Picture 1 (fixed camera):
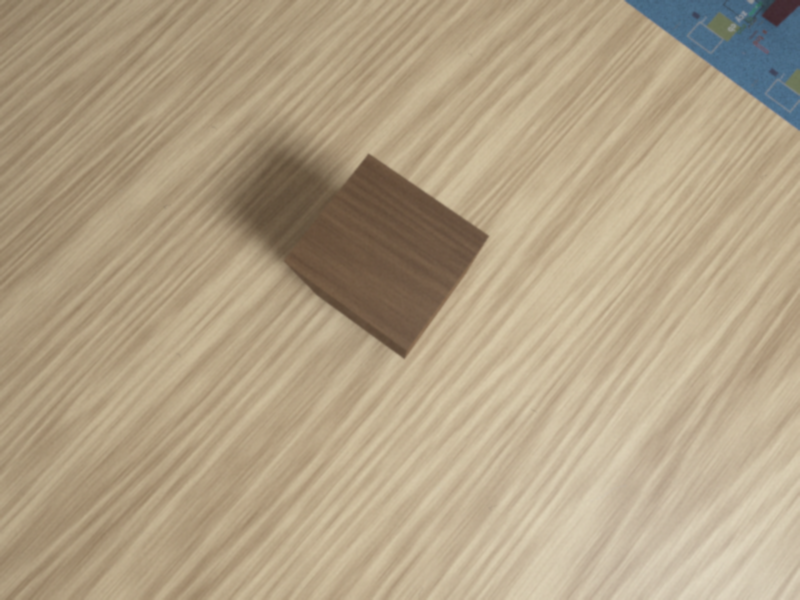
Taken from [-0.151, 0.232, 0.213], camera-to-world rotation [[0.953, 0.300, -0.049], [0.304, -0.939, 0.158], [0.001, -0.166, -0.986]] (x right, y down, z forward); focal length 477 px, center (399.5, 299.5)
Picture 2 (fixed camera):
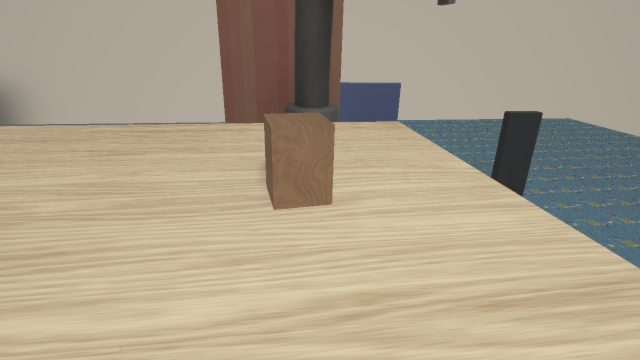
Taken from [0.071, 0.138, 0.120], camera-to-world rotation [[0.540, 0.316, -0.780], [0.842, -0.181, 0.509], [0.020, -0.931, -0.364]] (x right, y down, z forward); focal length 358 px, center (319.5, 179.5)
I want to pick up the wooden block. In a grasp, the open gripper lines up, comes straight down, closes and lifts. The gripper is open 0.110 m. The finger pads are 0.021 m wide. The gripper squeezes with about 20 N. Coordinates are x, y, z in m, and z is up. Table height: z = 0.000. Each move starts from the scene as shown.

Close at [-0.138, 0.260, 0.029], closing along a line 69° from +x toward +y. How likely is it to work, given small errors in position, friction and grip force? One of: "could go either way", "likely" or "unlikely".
likely

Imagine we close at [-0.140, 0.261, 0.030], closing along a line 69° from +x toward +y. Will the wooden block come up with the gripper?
Yes.

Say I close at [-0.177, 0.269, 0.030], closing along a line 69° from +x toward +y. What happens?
It's held firmly, and lifts cleanly.

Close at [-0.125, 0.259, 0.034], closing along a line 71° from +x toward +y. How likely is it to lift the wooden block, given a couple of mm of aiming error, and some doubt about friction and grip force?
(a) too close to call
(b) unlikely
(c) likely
b

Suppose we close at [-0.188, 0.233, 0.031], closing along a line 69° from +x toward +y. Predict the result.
A finger hits the wooden block on the way in.

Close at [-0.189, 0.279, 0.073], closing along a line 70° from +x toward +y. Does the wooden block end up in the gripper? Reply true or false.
false

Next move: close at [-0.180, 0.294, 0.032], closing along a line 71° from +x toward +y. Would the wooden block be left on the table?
No
